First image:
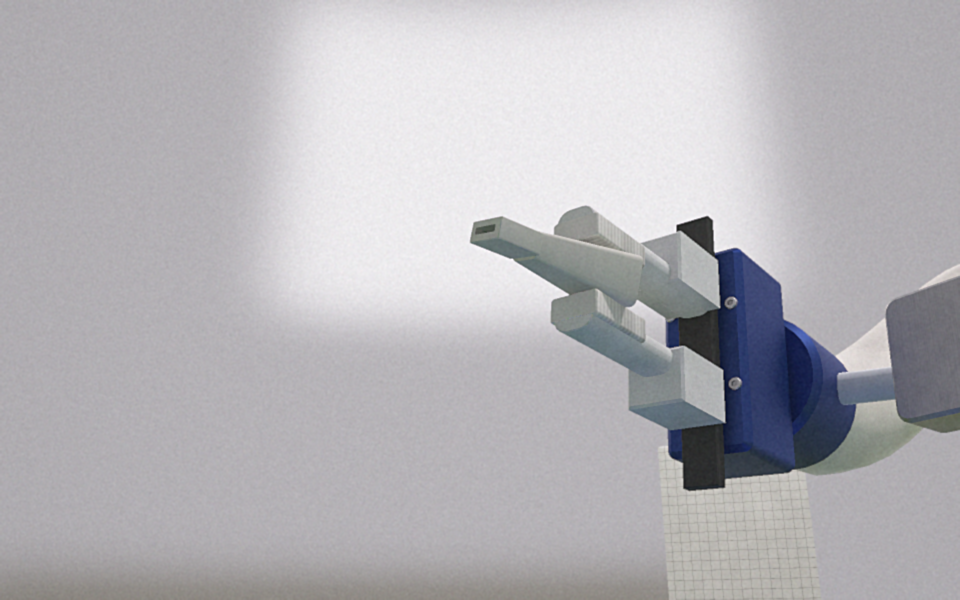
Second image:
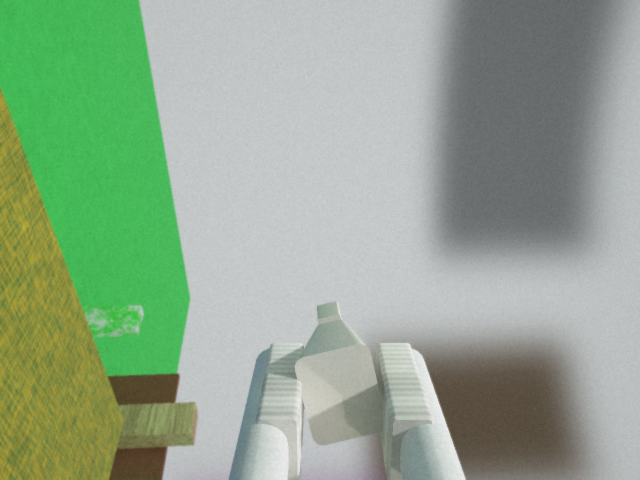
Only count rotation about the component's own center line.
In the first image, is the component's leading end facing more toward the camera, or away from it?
toward
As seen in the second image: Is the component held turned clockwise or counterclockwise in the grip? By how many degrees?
counterclockwise, 14 degrees
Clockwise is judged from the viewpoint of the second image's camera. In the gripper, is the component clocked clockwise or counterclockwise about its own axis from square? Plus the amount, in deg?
counterclockwise, 14 degrees
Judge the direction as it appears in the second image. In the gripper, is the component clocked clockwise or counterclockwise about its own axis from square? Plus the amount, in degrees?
counterclockwise, 14 degrees
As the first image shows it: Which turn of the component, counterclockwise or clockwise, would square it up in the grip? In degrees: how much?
counterclockwise, 14 degrees
